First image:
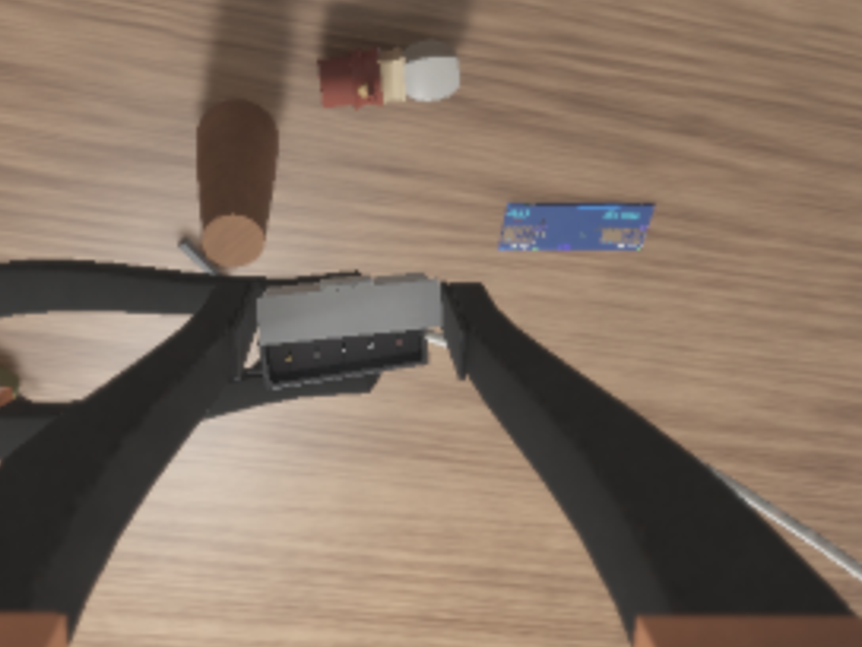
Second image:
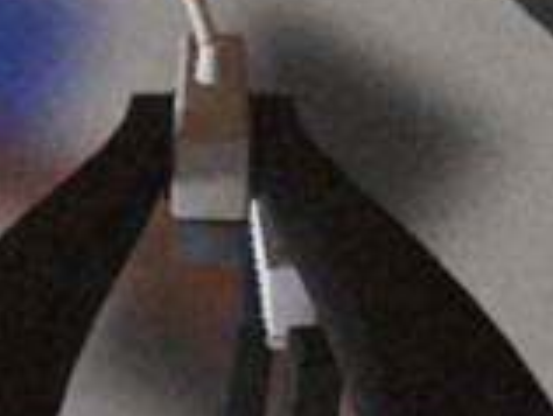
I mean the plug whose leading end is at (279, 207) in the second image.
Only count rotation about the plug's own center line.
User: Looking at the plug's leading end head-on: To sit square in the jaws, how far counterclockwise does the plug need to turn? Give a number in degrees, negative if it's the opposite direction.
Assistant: 6
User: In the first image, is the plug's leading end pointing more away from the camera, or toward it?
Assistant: away
